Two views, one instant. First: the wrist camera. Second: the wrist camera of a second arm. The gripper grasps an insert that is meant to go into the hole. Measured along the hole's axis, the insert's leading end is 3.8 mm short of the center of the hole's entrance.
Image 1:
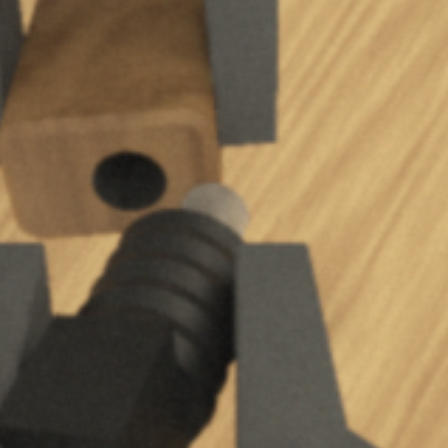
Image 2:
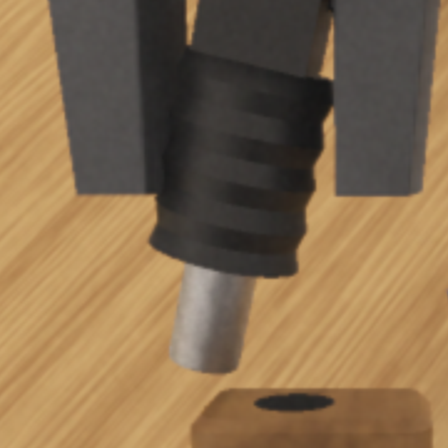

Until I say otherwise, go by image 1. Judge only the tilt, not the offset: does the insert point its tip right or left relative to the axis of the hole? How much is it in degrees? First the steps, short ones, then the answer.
Tip at [216, 210]
30 mm back along its center line: [127, 398]
If it were straight, that would be at [212, 425]
The difference has a component of 86.7 px left
At about 11.66 px/mm, that's 86.7 / 11.66 = 7.4 mm
Its rear end leans asin(7.4 / 30) = 14° that way, so its tip points right
Answer: 14 deg right

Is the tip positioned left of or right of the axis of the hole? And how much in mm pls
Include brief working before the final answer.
Tip at [216, 210], hole at [129, 181]
Gap along the axis ≈ 3.8 mm
Pushed straight in, it lands at [217, 188]
Its miss has a component of 88.1 px right
Scale that way ≈ 9.19 px/mm
Offset = 88.1 / 9.19 = 9.6 mm
Answer: 9.6 mm right

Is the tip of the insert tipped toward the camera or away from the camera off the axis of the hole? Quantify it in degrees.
4 deg away
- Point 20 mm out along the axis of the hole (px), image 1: [114, 308]
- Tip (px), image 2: [203, 361]
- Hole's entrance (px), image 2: [294, 402]
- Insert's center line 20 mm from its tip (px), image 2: [240, 169]
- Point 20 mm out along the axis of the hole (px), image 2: [290, 201]
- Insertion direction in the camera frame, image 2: [0.00, 0.98, 0.20]
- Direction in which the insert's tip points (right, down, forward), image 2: [-0.23, 0.93, 0.29]
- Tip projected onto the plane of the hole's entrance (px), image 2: [205, 398]
